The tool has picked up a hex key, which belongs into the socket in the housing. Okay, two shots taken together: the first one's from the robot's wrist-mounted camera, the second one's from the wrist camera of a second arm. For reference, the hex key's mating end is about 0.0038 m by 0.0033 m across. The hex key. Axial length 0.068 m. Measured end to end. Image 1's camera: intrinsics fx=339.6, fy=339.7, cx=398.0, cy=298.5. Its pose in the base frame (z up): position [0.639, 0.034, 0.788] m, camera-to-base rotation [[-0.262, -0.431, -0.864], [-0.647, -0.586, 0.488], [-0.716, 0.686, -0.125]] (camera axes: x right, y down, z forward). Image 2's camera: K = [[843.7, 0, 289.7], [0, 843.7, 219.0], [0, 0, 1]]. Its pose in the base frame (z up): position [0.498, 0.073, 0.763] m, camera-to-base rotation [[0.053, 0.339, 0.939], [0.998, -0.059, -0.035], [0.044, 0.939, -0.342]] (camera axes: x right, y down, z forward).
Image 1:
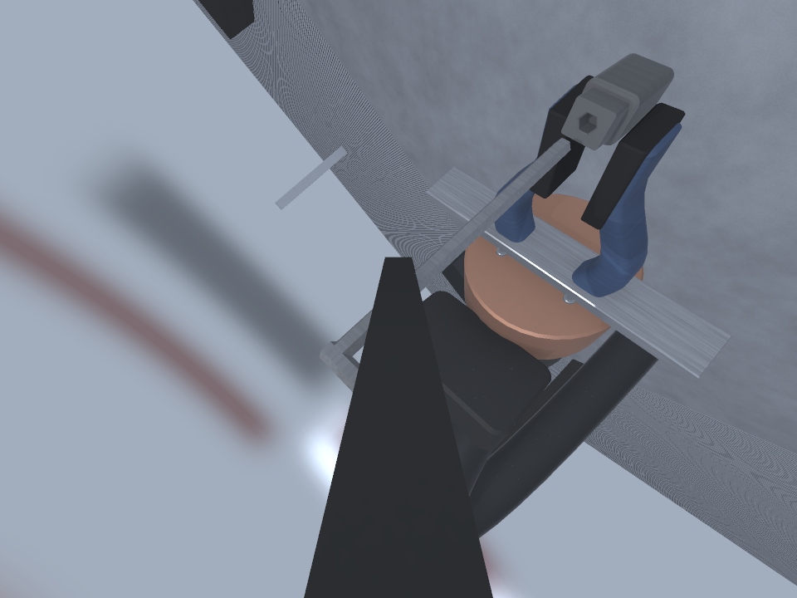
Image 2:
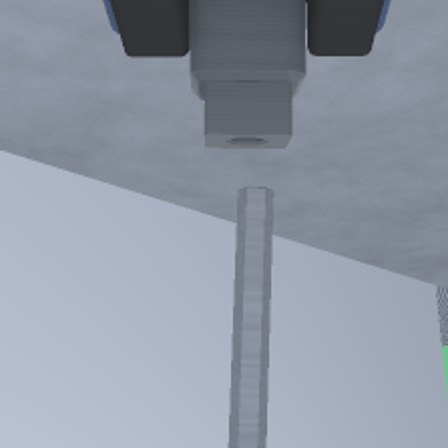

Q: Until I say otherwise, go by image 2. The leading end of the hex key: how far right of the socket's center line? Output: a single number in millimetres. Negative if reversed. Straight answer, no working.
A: 0.9

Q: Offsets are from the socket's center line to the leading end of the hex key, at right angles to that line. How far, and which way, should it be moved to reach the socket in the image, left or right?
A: 0.9 mm left

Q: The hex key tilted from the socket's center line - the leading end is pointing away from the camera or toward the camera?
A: Away

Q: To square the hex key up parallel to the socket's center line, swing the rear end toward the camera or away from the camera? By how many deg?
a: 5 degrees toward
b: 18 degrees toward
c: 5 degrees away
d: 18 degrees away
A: c

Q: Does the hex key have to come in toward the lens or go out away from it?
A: out

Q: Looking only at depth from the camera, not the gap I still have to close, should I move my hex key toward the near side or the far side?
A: Toward the far side.

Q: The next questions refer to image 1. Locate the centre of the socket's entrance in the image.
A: (586, 124)

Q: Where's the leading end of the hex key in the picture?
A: (563, 145)

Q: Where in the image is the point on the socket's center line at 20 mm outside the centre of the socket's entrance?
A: (533, 164)

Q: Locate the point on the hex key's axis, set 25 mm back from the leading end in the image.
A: (494, 210)

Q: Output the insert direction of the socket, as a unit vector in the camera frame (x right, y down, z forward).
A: [0.73, -0.58, 0.37]

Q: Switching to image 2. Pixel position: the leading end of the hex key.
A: (255, 189)

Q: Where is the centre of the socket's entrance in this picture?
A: (247, 141)

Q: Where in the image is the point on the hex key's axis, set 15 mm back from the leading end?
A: (251, 333)

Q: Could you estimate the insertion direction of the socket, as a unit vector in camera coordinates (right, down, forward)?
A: [-0.01, -1.00, 0.09]

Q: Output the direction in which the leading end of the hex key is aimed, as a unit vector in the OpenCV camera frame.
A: [0.03, -0.98, 0.18]

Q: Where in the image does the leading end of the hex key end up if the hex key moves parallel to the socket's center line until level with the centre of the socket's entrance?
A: (255, 136)

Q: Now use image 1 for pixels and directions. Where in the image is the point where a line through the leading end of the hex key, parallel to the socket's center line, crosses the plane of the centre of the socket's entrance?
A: (577, 135)

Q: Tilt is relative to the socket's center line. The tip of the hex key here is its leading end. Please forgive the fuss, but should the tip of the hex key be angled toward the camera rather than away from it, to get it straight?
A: No

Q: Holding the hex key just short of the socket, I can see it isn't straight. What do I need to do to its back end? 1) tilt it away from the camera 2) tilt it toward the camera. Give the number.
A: 2
